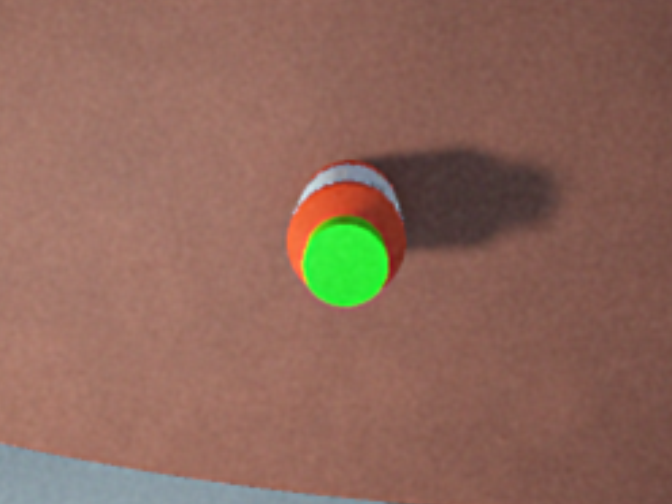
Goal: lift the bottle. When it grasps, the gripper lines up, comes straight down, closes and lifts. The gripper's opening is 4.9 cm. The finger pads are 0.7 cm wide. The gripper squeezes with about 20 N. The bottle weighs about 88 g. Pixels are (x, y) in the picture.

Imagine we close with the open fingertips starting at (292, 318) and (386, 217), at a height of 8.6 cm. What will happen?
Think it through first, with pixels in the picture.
Way in: clear.
The fingers overlap it by 0.9 cm from their tips.
Width at the pads: 2.7 cm
Once gripped, the pads press on it head-on.
Weight: about 88 g
Center of mass: (347, 227), 0.2 cm horizontally from the middle of where it's gripped
The pads can hold that.
Answer: It's held firmly, and lifts cleanly.
